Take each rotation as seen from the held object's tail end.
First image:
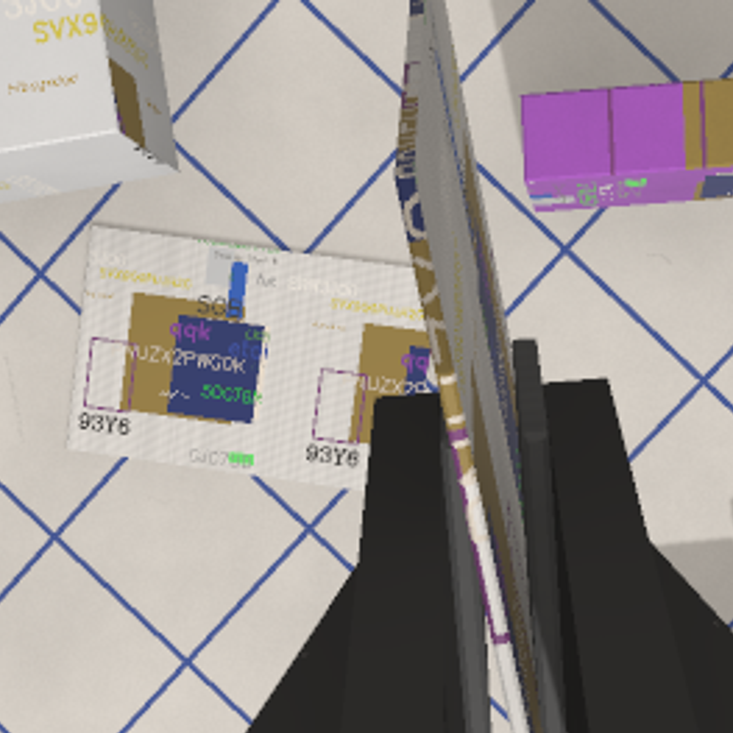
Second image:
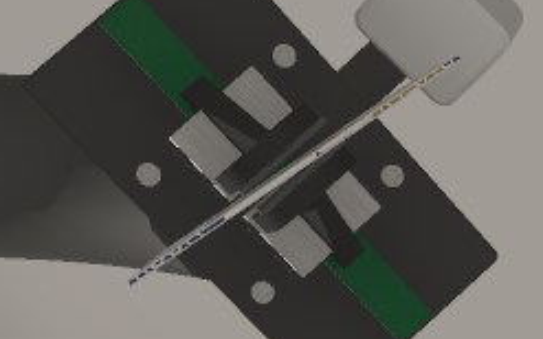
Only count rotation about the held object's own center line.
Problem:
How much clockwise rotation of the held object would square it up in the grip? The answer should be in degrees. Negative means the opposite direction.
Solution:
+7
